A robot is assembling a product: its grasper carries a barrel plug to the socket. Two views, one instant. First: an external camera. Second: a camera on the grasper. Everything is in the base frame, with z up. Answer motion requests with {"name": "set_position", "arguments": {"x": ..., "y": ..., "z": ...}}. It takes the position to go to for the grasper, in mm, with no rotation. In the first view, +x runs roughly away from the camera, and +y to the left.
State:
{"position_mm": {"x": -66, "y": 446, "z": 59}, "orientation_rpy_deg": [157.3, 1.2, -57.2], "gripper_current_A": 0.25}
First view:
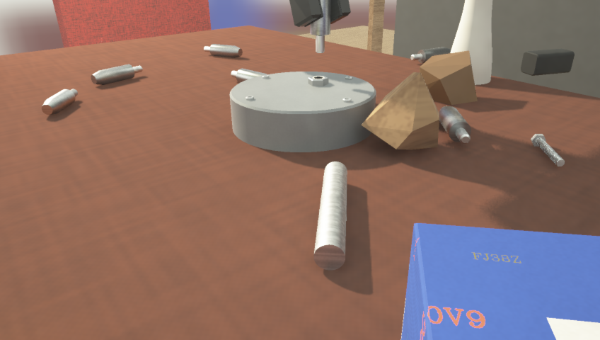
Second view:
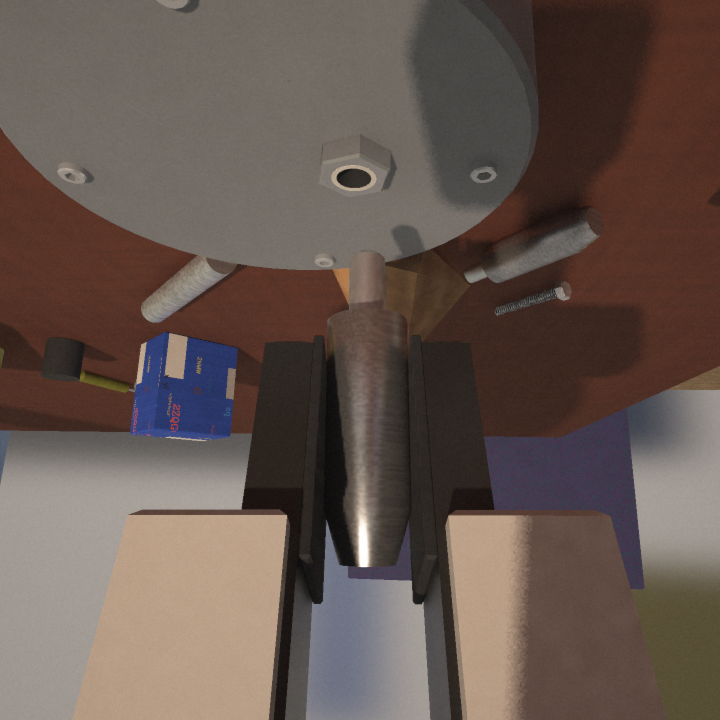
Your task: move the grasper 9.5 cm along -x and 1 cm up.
{"name": "set_position", "arguments": {"x": -161, "y": 446, "z": 69}}
